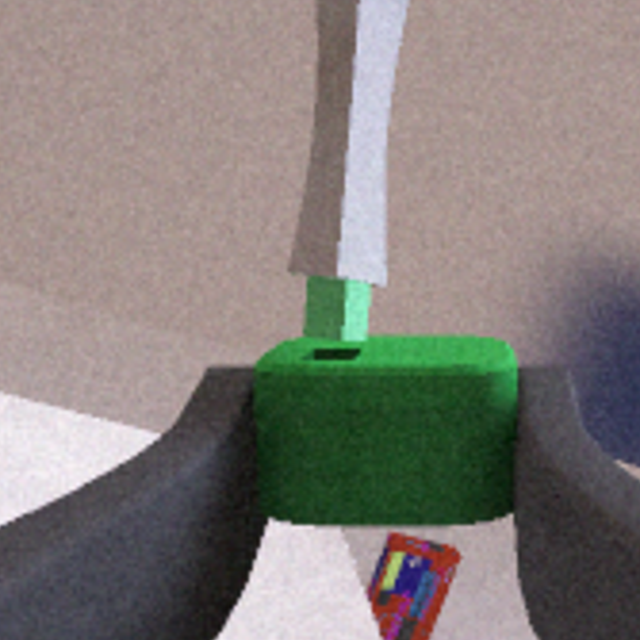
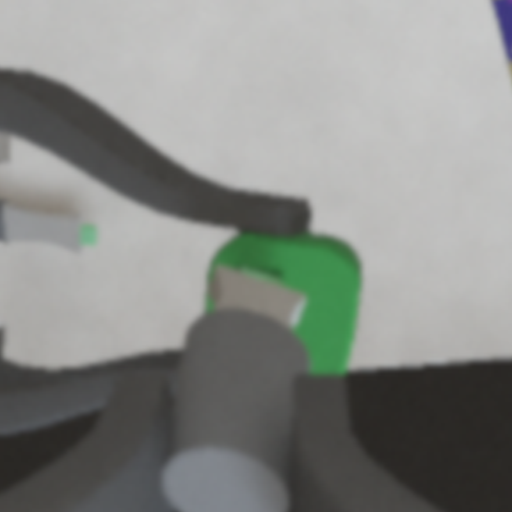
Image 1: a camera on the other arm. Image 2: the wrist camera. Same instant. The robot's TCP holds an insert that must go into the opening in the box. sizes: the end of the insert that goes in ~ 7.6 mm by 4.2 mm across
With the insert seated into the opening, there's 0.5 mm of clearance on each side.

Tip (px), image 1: [335, 339]
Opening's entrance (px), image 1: [333, 353]
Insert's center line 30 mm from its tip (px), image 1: [359, 42]
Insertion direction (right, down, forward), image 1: [0.00, 0.97, 0.23]
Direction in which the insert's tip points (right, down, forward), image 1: [-0.09, 0.99, 0.12]
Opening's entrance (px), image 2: [258, 281]
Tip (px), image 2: [258, 284]
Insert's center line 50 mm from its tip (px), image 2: [243, 381]
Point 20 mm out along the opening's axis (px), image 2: [241, 301]
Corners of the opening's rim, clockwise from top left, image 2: [236, 263], [283, 269], [280, 299], [233, 292]
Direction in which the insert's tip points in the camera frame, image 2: [0.03, -0.40, 0.92]
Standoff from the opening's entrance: 1 mm
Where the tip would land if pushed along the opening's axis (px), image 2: [259, 282]
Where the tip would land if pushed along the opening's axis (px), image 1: [335, 353]
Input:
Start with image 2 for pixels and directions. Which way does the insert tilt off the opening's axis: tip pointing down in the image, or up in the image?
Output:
Up
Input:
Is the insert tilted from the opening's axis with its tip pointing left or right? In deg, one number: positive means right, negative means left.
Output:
-5
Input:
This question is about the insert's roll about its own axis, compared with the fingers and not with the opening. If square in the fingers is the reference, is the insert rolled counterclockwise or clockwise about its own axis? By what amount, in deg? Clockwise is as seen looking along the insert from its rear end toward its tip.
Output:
Clockwise, 20°
